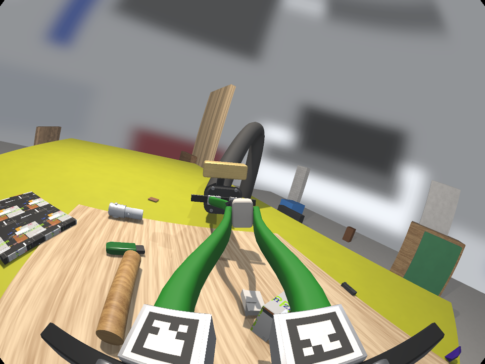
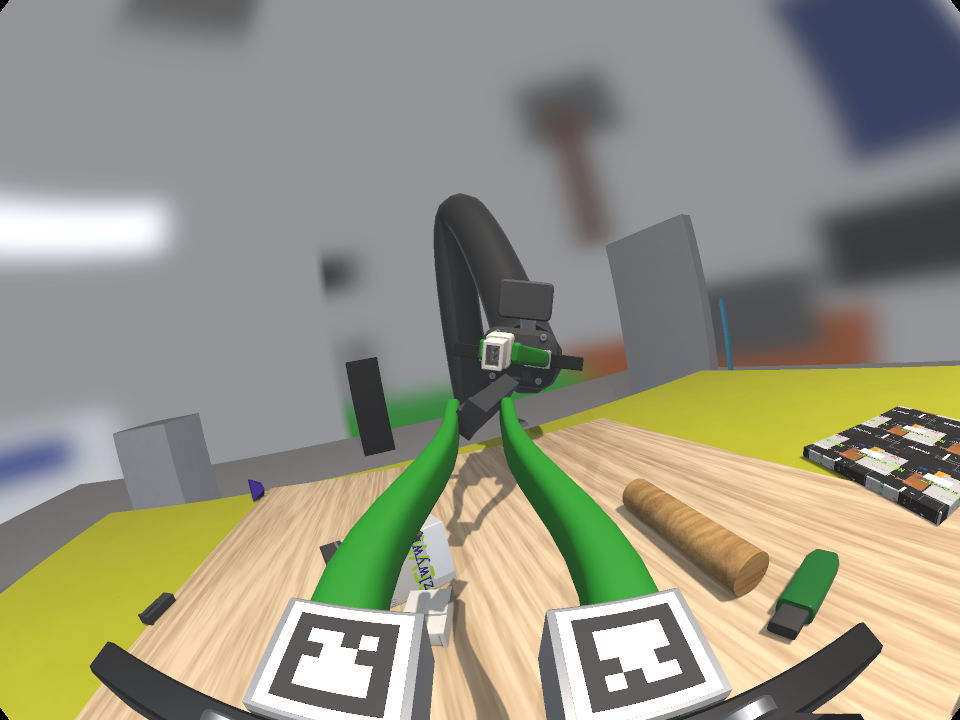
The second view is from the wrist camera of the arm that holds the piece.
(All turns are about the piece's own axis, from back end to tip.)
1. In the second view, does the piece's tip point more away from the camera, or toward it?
away
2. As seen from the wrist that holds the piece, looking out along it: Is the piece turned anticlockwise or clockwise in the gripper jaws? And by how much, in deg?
clockwise, 30 degrees
